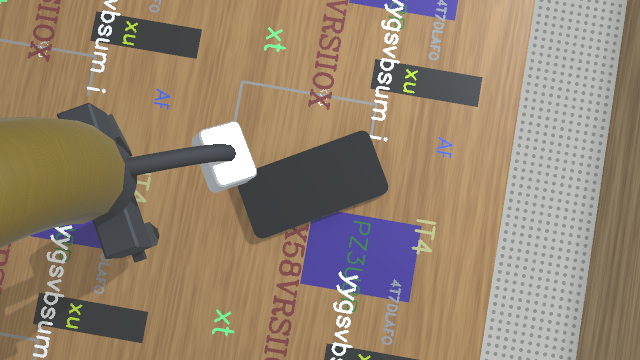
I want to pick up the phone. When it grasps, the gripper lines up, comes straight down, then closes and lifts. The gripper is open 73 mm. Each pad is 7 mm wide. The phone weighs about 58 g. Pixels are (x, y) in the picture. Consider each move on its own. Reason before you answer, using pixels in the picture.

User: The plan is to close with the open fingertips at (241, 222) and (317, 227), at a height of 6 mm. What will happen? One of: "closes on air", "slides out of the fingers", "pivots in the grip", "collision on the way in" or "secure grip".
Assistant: Way in: clear.
The fingers overlap it by 3 mm from their tips.
They meet a corner or a slope.
That's too steep for friction to hold.
Answer: slides out of the fingers

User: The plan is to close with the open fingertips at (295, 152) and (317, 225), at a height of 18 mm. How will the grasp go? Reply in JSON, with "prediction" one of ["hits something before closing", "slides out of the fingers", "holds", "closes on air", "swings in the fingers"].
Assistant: Way in: clear.
Between the pads: nothing. They close 9 mm short of it.
Answer: {"prediction": "closes on air"}
